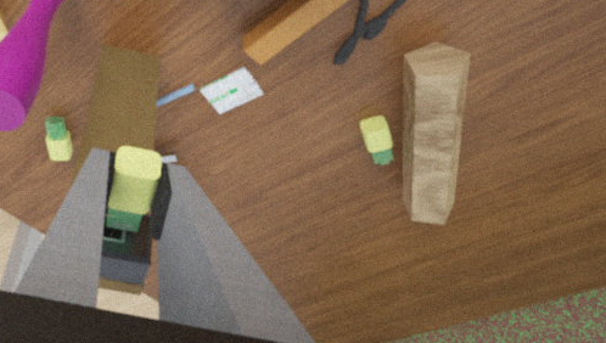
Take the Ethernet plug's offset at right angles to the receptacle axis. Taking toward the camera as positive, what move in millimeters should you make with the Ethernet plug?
3.2 mm

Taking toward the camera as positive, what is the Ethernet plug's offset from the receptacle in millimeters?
-3.2 mm

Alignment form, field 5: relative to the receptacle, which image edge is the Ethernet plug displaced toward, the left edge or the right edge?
Right edge

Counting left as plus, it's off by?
-4.6 mm
